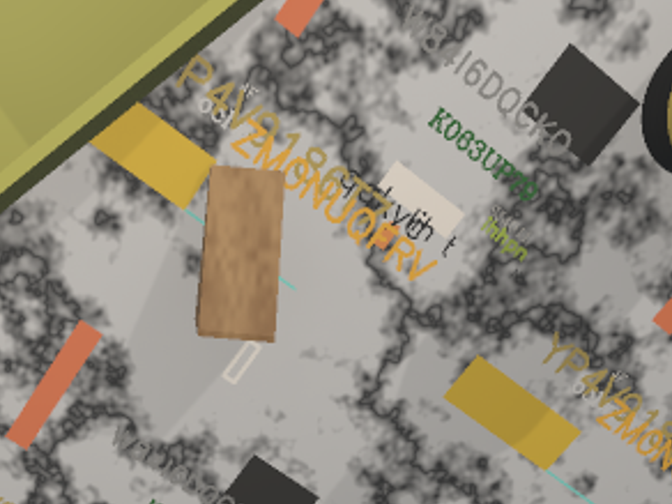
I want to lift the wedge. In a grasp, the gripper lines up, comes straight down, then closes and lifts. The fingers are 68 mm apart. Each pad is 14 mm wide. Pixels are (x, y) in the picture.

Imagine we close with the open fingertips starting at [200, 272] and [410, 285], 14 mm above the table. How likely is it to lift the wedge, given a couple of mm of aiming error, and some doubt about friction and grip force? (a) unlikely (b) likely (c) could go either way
c
